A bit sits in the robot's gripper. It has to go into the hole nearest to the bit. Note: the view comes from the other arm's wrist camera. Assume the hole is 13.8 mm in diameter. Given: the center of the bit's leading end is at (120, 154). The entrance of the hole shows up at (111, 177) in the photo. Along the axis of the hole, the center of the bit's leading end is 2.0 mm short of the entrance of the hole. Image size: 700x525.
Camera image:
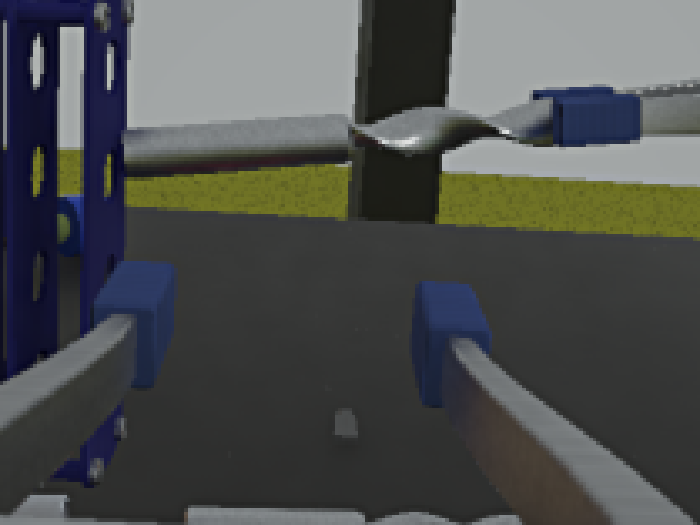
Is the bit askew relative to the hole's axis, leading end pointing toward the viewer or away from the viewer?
Toward

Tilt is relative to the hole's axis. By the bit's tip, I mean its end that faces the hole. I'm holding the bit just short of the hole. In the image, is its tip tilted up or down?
Down

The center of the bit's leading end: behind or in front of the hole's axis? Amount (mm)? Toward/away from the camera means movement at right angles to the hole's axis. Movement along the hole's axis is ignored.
Can't tell exactly from this view: probably between 3 mm in front and 13 mm behind. A closer look or another angle would help.
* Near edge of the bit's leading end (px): (119, 154)
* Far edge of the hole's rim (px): (117, 177)
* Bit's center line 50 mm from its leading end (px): (328, 139)
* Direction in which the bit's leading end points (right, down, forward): [-0.99, 0.09, -0.13]
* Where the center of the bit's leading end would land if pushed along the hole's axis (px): (112, 154)
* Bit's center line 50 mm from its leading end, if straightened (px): (329, 169)
